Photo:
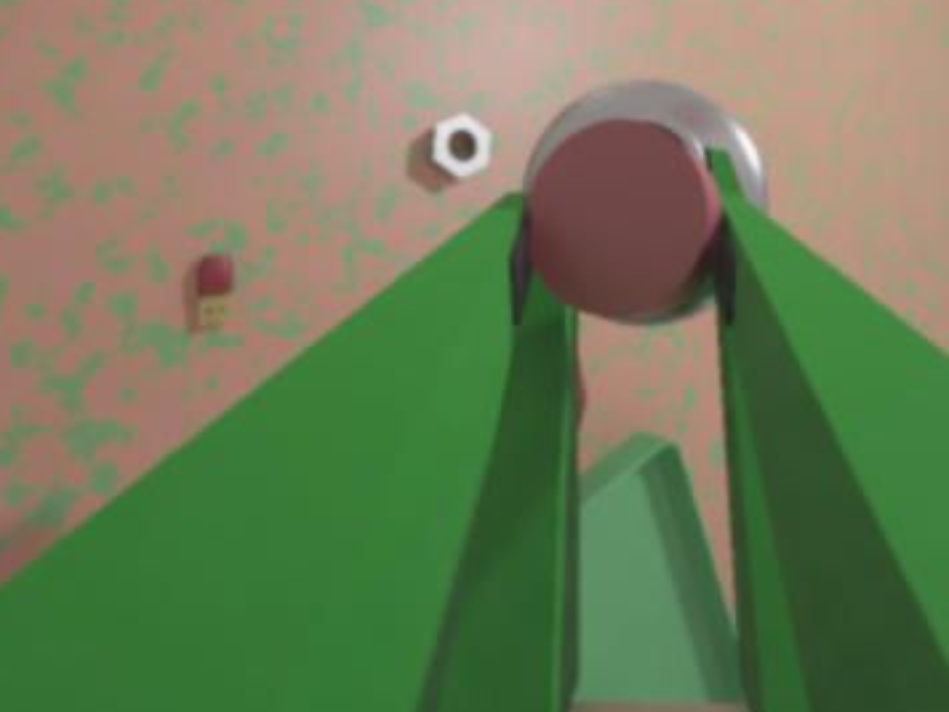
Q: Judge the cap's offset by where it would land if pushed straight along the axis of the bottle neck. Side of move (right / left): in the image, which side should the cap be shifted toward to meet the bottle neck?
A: Right
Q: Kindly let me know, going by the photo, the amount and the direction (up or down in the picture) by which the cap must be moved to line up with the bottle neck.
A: Up, 12.8 mm
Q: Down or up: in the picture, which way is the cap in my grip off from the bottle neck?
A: down
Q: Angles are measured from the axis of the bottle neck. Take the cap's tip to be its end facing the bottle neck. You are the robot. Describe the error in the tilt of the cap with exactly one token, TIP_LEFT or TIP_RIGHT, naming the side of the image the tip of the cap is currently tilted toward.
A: TIP_RIGHT
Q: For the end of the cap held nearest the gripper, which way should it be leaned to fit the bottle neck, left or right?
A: right
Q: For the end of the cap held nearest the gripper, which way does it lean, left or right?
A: left
